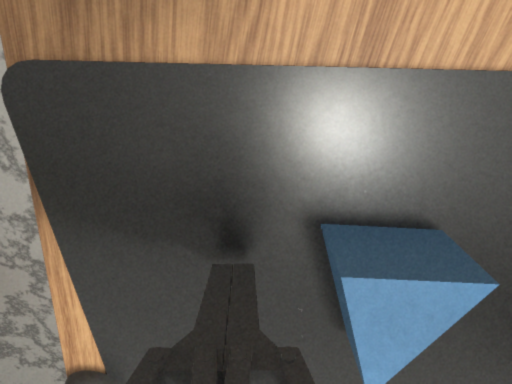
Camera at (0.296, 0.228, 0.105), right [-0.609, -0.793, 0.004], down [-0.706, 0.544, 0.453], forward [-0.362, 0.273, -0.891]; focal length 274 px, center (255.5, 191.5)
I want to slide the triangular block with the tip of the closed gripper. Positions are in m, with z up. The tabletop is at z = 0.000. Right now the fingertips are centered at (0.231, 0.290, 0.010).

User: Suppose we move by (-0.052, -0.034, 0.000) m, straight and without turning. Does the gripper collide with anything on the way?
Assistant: Yes.

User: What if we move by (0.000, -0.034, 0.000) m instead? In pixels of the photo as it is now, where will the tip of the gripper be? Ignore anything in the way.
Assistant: (296, 233)

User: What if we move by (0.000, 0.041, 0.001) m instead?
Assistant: (169, 311)
